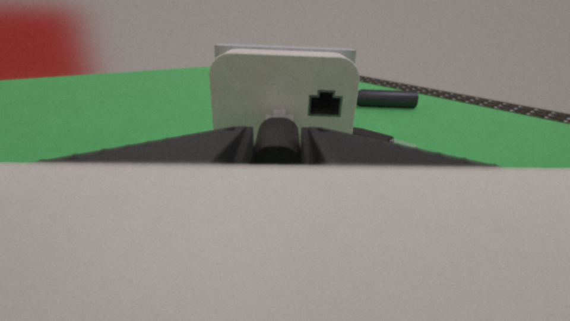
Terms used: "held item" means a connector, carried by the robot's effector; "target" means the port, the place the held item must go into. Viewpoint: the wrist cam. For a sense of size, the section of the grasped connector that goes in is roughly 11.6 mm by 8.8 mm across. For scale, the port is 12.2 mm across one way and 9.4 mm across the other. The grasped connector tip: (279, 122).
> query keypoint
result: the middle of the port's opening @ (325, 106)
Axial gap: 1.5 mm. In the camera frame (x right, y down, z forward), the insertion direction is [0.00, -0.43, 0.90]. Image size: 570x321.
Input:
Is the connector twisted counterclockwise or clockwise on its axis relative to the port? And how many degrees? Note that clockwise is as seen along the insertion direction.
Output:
Counterclockwise, 1°

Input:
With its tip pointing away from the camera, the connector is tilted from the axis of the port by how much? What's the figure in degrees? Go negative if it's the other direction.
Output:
0

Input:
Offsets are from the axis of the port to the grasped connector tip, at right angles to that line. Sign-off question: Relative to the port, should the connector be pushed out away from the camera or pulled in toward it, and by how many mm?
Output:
In toward the camera, 3 mm

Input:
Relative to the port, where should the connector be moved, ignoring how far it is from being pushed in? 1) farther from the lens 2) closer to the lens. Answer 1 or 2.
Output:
2

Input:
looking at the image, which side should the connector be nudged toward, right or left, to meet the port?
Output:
right

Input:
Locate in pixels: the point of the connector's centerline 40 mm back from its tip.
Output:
(276, 162)

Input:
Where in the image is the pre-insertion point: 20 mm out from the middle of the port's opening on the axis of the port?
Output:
(331, 120)

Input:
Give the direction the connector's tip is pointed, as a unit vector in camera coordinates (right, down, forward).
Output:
[0.00, -0.43, 0.90]

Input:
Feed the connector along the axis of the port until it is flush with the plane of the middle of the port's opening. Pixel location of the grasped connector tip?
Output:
(279, 120)

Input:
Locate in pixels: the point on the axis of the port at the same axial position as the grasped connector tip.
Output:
(325, 107)

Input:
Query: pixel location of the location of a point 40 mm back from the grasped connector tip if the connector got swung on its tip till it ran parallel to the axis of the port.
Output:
(276, 162)

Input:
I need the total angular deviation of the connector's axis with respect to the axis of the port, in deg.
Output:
0°
